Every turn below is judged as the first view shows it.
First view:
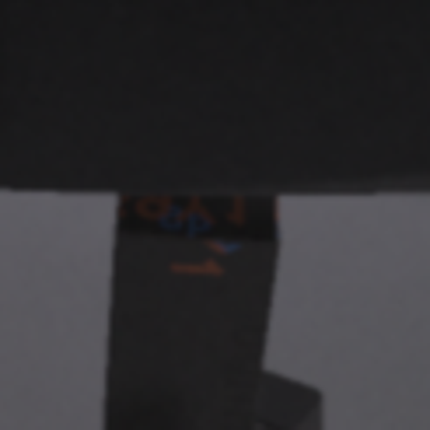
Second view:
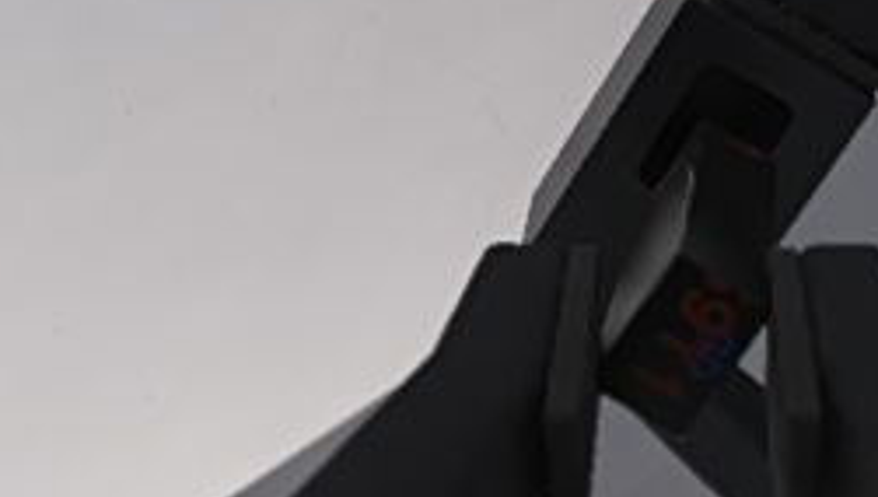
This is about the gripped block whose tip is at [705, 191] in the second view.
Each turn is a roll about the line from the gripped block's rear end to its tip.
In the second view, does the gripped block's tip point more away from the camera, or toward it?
Away
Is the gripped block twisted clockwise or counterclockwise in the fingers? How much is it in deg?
Counterclockwise, 32°
